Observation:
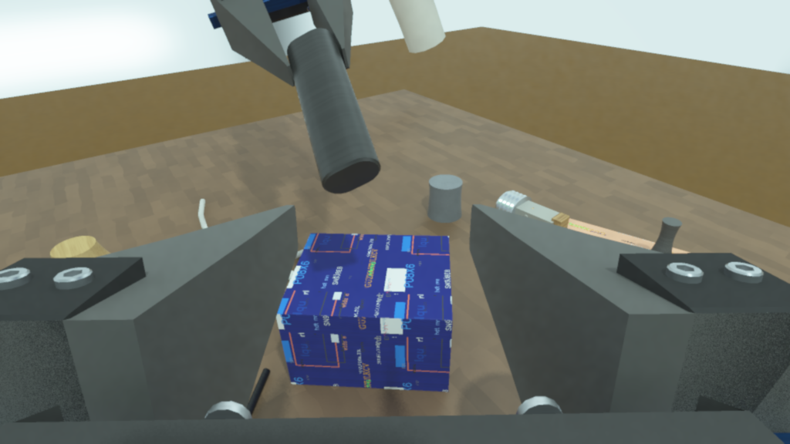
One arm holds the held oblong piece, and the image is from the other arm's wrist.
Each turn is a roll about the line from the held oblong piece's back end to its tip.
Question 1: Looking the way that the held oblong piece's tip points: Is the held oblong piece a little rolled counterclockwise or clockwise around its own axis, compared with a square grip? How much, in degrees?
Clockwise, 17.5 deg

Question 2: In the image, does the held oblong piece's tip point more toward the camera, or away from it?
Toward

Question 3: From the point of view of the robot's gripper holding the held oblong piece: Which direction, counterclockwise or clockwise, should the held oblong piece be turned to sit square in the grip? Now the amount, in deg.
Counterclockwise, 17.5 deg
